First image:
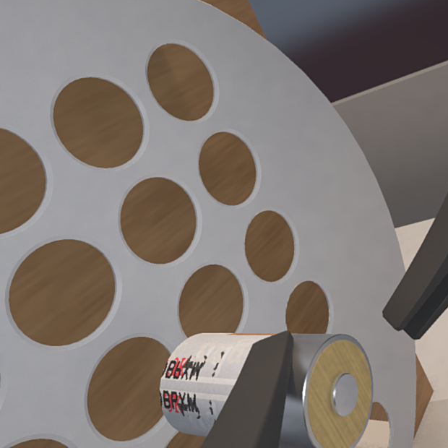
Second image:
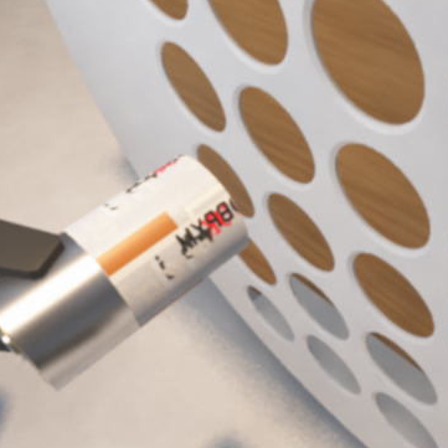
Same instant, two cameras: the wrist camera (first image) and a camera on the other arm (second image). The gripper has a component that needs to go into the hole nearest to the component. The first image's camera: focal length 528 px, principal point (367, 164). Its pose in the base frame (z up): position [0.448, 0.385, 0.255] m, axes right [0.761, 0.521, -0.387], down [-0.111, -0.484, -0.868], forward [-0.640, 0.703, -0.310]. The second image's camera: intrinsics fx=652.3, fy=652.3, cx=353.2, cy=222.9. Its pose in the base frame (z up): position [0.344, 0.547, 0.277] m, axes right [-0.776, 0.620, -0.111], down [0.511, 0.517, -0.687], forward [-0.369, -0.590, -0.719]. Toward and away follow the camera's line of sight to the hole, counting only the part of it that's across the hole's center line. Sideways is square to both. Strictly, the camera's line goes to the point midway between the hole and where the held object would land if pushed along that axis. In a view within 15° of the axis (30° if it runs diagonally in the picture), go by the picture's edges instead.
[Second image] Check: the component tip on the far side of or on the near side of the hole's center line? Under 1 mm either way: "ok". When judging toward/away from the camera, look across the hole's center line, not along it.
near side

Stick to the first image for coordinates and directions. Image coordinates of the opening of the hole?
(137, 387)

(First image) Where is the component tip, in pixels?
(200, 381)

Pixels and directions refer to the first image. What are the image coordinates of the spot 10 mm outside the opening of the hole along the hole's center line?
(157, 389)

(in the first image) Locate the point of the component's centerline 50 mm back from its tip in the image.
(342, 393)

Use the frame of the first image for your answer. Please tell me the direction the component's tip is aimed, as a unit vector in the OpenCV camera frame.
[-0.82, 0.17, 0.55]

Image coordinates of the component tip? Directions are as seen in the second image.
(212, 202)

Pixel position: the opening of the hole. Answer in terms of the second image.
(273, 139)

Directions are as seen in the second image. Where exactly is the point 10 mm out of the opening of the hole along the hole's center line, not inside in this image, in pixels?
(242, 160)

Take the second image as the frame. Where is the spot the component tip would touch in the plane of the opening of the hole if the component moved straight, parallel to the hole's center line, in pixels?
(286, 149)

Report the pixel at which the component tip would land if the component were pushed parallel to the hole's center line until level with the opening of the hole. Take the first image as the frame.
(150, 377)
